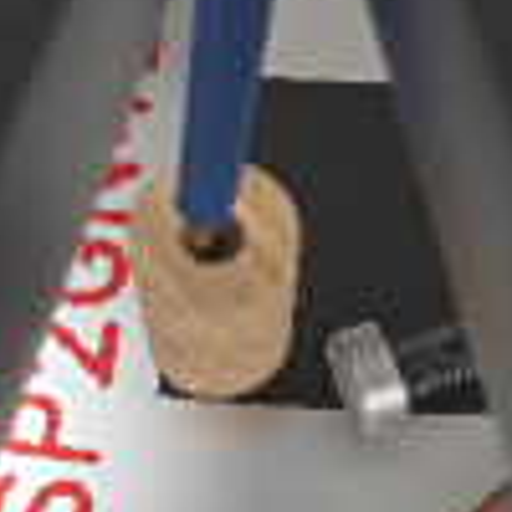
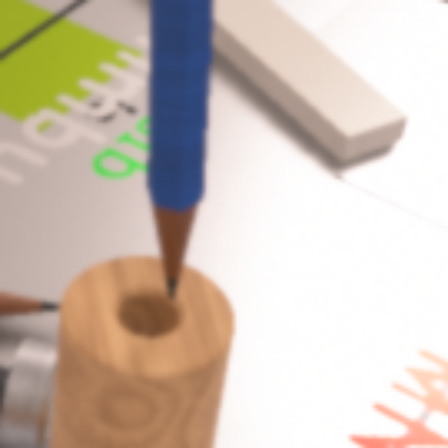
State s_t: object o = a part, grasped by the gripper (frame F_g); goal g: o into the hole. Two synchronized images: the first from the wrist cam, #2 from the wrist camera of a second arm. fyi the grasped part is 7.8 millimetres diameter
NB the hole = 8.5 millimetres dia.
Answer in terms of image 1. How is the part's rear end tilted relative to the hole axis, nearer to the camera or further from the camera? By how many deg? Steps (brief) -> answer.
Bottom at [198, 250]
50 mm back along its center line: [221, 98]
If it were straight, that would be at [185, 105]
The difference has a component of 5.3 px further from the camera
At about 8.32 px/mm, that's 5.3 / 8.32 = 0.6 mm
Its rear end leans asin(0.6 / 50) = 1° that way, so its bottom points nearer to the camera
Answer: 1° further
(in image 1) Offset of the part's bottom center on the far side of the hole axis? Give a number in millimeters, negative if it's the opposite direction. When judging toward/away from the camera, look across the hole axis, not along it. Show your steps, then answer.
Image 1: bottom at [198, 250], hole at [212, 234]
Image 2: bottom at [171, 298], hole at [148, 311]
Let g be the gap along the axis, d the offset away from image 1's camera, and s the offset to the right in image 1
s ≈ -2.0 mm
In image 1 it looks -2.2 mm out along the axis: 0.33 g + 0.94 d + 0.01 s = -2.2
In image 2 it looks 2.2 mm out along the axis: 0.73 g - 0.64 d + 0.23 s = 2.2
Solving: g = 1.2 mm, d = -2.8 mm
Answer: -2.8
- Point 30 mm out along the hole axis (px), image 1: [207, 154]
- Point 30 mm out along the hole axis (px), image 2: [171, 130]
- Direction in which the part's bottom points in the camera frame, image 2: [0.01, 0.76, 0.65]
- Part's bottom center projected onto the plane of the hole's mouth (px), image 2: [170, 305]
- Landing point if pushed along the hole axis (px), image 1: [198, 253]
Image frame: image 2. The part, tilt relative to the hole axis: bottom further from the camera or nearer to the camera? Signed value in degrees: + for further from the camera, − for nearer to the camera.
-1
